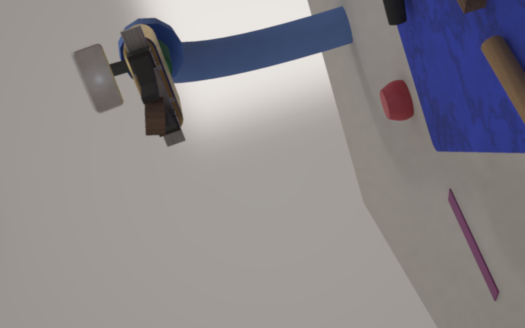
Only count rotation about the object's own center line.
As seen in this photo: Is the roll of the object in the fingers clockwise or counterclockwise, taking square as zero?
Clockwise
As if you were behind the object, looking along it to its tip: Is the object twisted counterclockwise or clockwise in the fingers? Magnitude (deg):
Counterclockwise, 19 deg
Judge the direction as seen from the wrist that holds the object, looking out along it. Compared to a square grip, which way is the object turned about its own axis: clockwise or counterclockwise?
Counterclockwise
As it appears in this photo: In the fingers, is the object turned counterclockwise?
No
